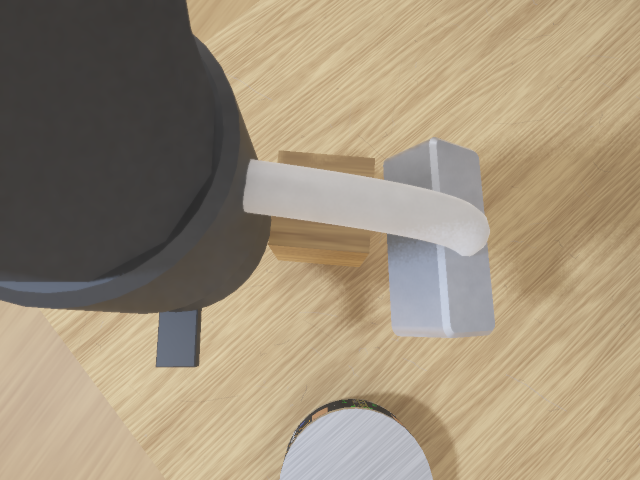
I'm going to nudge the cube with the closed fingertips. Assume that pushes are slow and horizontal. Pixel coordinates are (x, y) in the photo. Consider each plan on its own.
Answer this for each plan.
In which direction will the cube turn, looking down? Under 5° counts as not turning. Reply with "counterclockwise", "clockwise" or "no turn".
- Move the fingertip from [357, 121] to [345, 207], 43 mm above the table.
clockwise
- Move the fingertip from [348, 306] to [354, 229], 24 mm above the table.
counterclockwise
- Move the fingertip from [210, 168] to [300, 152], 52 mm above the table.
clockwise
